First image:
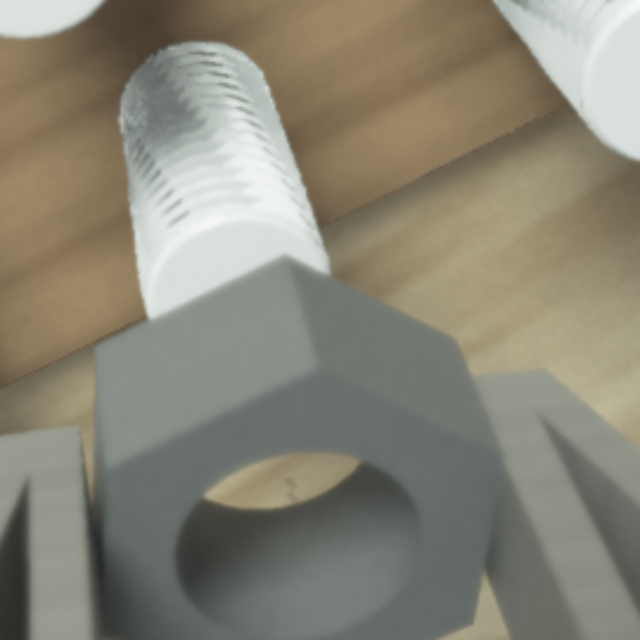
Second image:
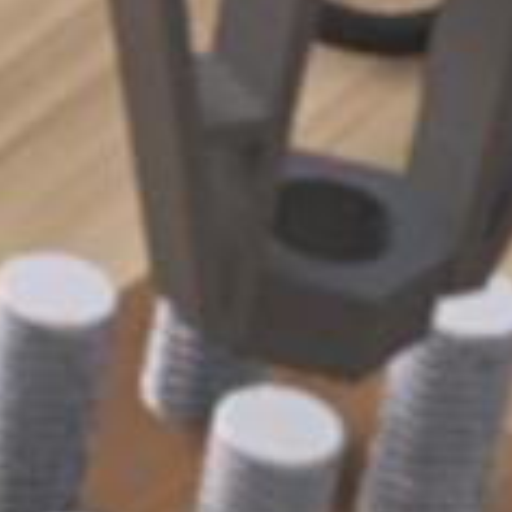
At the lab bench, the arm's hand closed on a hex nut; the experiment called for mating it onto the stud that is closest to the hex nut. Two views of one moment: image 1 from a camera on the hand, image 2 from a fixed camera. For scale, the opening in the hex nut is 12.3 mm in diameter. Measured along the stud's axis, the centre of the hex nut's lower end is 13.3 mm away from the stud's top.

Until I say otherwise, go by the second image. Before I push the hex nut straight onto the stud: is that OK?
Yes. It's lined up and straight, so slide it straight on.
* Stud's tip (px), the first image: (239, 297)
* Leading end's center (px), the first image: (269, 422)
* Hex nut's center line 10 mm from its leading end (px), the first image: (298, 547)
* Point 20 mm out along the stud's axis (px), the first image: (287, 498)
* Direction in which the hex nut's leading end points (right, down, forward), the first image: [-0.09, -0.54, 0.84]
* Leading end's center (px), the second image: (305, 308)
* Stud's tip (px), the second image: (280, 424)
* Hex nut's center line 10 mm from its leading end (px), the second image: (328, 222)
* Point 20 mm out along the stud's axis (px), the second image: (319, 249)
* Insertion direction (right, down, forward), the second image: [-0.04, 0.81, 0.58]
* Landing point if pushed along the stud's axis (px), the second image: (280, 424)
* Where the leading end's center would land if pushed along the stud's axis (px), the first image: (239, 297)
